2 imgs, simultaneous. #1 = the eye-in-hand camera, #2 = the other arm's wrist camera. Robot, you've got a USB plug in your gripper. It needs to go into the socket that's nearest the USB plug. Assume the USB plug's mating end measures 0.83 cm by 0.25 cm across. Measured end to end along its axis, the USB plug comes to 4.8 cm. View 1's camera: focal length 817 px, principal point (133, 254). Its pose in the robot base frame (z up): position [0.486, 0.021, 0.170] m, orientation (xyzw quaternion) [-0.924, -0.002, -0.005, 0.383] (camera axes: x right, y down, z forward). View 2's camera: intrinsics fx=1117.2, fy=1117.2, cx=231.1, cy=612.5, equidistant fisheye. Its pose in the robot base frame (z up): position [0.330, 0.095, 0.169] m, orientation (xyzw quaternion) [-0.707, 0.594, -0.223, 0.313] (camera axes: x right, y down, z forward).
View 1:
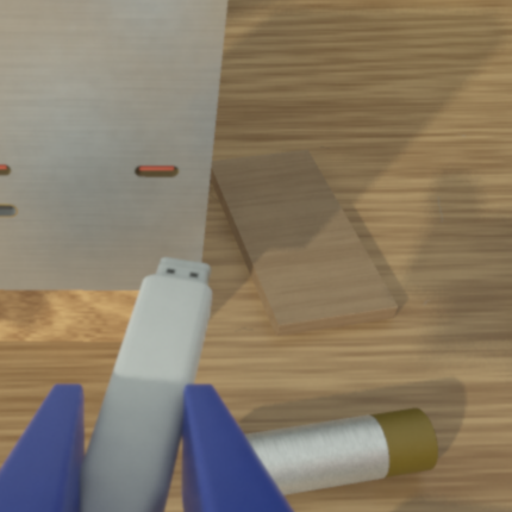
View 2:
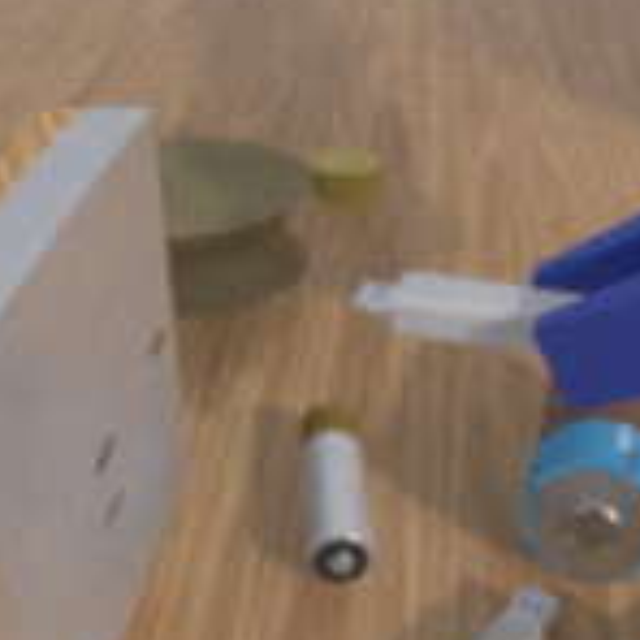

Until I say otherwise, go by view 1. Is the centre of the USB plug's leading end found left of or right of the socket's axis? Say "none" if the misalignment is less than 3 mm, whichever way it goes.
Right
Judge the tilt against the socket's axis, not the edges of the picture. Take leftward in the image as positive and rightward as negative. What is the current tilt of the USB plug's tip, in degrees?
-13.0°
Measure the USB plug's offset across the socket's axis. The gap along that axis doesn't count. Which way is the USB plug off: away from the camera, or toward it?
toward
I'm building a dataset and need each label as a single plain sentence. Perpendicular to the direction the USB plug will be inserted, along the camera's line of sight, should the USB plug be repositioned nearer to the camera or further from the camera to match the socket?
It should be repositioned further from the camera.
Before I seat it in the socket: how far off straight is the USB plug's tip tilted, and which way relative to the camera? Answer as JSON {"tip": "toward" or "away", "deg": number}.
{"tip": "away", "deg": 4.7}
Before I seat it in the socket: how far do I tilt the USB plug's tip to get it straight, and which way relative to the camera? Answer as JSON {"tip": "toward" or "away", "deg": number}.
{"tip": "toward", "deg": 4.7}
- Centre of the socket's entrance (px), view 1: (156, 171)
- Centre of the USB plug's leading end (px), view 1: (185, 265)
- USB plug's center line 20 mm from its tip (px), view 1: (159, 357)
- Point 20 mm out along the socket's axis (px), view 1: (159, 242)
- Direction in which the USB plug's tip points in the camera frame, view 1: [0.23, -0.64, 0.73]
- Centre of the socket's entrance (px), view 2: (158, 342)
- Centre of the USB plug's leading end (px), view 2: (359, 296)
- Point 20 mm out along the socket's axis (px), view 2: (271, 348)
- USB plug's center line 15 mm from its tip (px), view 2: (446, 307)
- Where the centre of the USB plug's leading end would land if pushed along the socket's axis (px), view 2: (158, 286)
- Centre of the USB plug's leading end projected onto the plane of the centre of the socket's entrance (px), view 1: (177, 132)
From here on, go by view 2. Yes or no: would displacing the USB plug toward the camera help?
No
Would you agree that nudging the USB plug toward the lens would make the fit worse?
Yes
